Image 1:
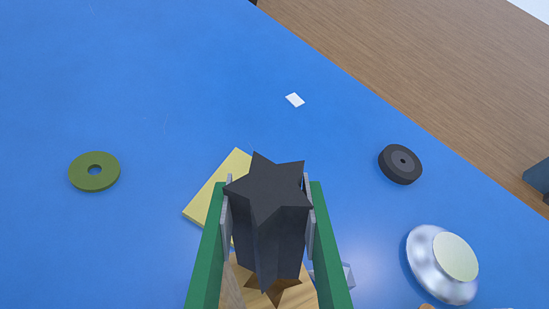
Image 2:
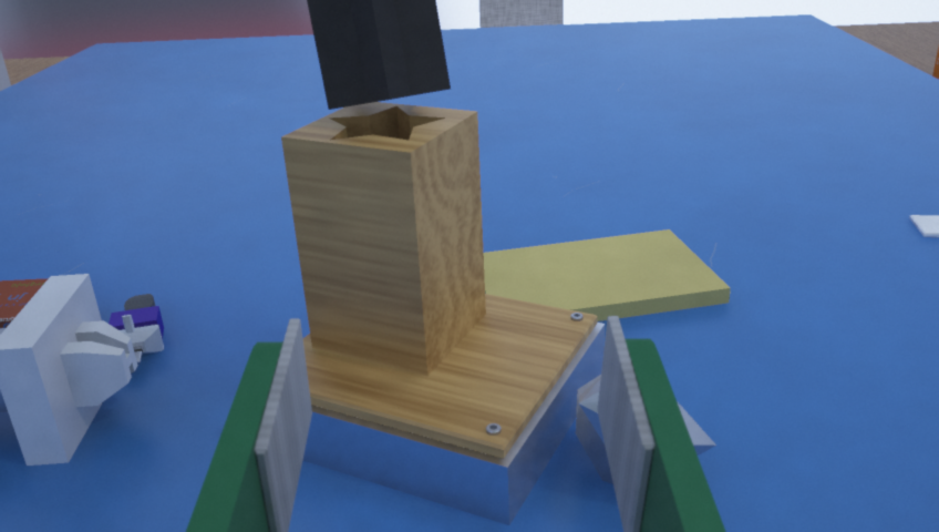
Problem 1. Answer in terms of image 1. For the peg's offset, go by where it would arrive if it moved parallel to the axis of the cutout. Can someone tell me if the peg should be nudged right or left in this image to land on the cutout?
It should be nudged right.
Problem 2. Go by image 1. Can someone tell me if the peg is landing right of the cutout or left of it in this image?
It's landing left of it.
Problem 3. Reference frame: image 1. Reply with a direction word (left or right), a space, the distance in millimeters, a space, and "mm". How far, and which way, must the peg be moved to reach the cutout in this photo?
right 3.2 mm
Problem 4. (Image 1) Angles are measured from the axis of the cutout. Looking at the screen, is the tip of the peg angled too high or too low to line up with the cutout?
Too low
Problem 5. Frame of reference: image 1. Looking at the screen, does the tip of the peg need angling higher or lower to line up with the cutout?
Higher
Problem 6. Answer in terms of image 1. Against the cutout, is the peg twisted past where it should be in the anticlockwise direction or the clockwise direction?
clockwise
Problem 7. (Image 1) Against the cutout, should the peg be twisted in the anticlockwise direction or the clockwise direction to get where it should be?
anticlockwise
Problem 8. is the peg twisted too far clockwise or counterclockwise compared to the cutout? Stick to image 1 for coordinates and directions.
clockwise
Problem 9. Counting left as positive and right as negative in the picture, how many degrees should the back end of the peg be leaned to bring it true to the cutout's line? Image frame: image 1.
-15°
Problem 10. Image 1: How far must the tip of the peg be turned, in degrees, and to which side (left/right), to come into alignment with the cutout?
15 degrees, left
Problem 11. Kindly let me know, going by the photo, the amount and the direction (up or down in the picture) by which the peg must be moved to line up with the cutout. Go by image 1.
Down, 5.5 mm
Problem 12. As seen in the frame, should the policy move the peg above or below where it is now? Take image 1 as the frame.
Below
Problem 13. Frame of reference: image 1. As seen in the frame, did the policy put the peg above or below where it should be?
Above
